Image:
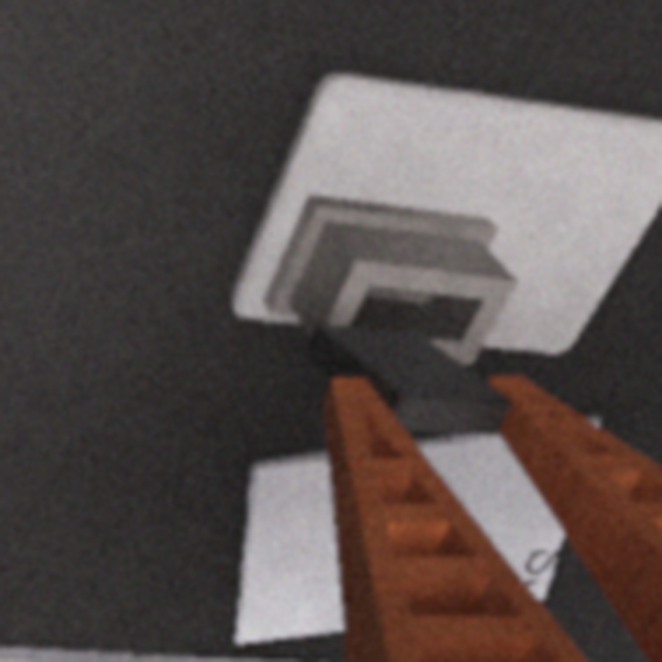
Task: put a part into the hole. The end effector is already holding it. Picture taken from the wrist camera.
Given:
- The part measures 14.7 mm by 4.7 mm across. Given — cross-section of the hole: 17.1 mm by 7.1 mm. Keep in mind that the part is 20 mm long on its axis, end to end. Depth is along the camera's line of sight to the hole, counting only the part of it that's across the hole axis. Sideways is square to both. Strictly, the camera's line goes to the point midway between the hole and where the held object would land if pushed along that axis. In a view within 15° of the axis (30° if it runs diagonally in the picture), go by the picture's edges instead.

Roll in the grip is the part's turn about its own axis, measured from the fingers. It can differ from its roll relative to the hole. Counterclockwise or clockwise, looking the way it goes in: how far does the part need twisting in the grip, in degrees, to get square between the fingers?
counterclockwise, 8 degrees
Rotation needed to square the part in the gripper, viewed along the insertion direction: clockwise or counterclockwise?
Counterclockwise
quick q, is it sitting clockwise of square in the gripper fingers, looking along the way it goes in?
yes
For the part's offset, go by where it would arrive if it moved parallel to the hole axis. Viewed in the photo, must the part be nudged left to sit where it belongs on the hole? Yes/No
No
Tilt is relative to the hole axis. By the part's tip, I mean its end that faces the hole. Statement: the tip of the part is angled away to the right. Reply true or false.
false
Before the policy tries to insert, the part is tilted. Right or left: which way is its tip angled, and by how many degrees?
Left, 11 degrees
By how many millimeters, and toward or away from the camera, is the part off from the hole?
9.5 mm toward the camera.
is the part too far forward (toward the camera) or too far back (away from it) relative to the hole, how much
too far forward, 9.5 mm
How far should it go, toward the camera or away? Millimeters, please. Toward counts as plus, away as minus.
-9.5 mm
